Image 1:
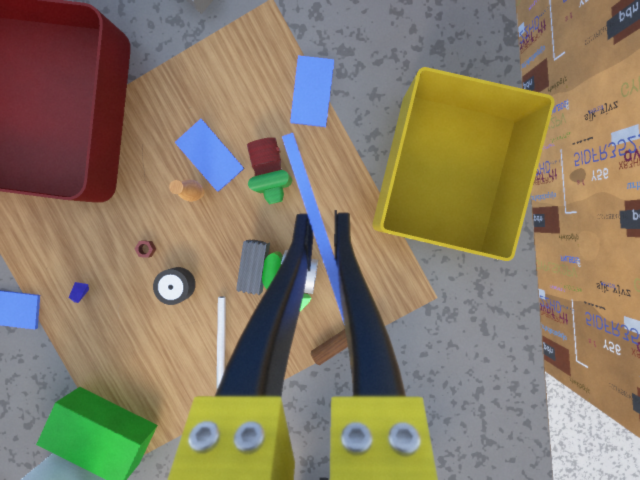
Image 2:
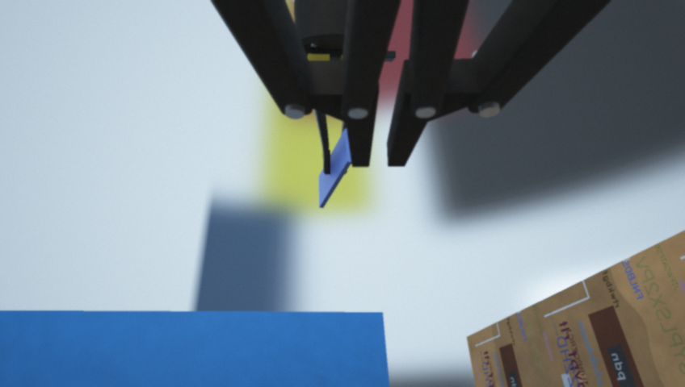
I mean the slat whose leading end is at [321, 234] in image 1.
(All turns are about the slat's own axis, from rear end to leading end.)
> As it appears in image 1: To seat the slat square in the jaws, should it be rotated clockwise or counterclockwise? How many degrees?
Clockwise, 17°
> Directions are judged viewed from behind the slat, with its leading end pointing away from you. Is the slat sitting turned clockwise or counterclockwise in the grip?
Counterclockwise
